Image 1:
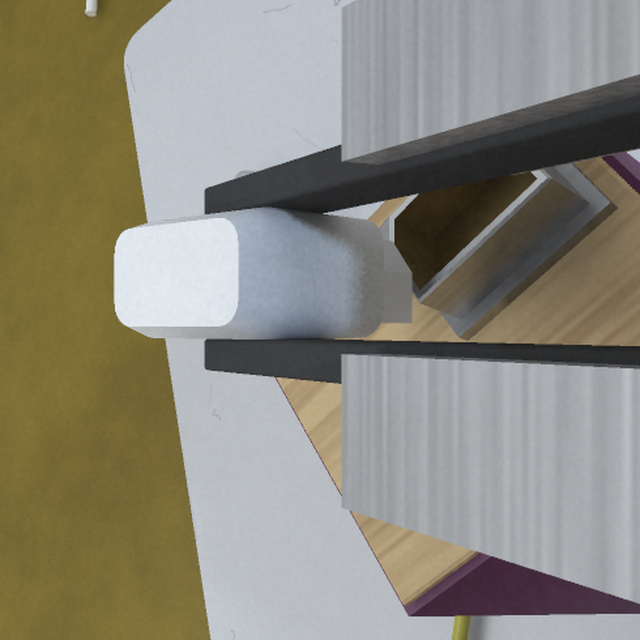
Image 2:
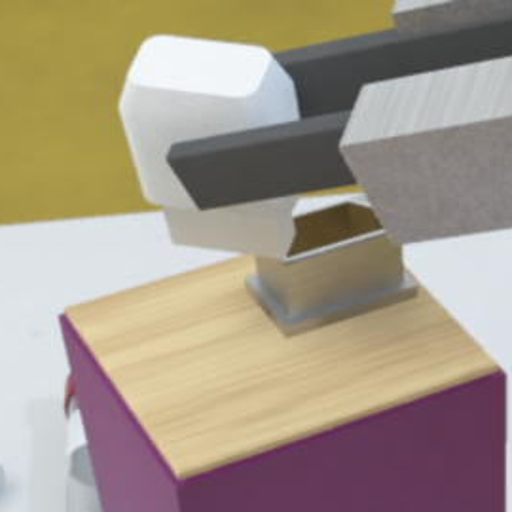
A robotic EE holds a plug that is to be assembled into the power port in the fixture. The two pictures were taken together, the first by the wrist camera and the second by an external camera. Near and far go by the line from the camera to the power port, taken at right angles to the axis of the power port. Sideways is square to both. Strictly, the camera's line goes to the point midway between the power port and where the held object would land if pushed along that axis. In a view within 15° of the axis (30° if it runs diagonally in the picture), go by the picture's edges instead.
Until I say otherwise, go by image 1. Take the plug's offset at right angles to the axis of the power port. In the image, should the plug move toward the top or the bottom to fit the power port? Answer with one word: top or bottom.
top
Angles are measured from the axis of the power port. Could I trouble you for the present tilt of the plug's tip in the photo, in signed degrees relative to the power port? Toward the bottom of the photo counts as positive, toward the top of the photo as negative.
-10°
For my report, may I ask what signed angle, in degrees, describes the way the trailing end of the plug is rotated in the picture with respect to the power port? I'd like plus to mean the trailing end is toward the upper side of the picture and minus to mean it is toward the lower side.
-10°
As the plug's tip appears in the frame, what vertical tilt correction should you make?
Tip tilted down
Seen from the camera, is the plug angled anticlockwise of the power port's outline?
No
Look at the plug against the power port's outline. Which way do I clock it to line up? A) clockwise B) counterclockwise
B
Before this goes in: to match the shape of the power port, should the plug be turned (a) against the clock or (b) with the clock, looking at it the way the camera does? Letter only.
a
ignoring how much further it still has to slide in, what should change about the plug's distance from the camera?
make it closer
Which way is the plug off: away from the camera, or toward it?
away
